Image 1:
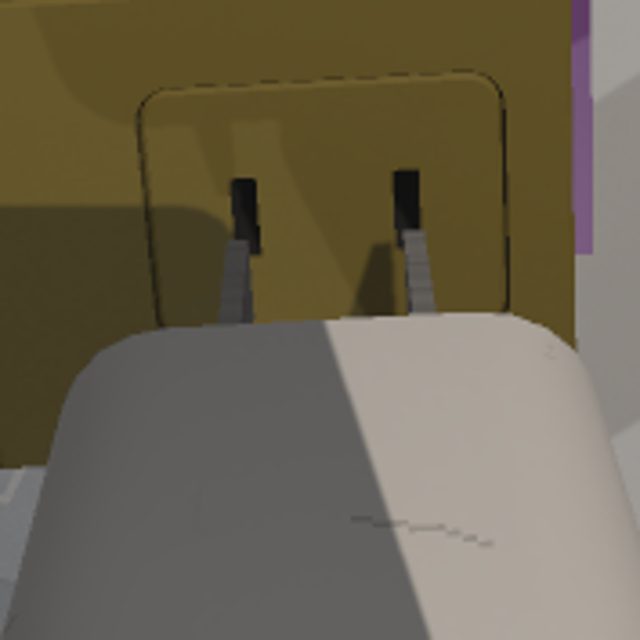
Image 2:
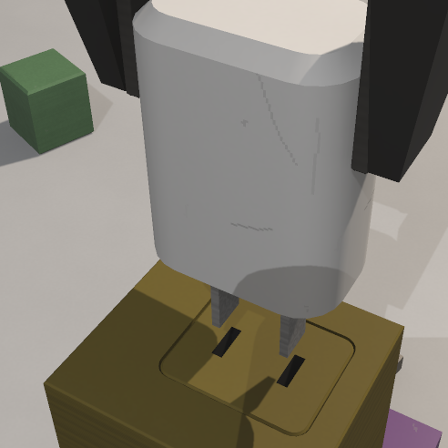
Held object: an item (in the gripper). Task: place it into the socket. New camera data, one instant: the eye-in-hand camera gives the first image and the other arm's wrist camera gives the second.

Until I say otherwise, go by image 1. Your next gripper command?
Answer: It's lined up and straight, so push it straight in.
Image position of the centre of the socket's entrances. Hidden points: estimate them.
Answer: (326,213)
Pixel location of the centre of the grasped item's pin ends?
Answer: (327,270)
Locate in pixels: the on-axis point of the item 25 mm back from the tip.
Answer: (333,567)
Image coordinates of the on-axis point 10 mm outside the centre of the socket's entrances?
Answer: (328,296)
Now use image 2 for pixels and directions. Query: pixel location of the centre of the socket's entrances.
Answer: (258,356)
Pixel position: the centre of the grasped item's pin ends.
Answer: (258,329)
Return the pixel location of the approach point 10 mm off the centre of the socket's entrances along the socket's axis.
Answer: (258,316)
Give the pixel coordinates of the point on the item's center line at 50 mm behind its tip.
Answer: (261,70)
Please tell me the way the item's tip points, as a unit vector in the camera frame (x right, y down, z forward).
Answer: [-0.02, 0.78, 0.63]
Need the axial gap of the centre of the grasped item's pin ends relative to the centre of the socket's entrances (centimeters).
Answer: 0.69 cm
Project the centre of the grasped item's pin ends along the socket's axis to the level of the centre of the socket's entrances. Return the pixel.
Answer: (258,356)
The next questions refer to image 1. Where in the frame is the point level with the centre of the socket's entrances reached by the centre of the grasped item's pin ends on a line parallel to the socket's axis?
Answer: (326,215)
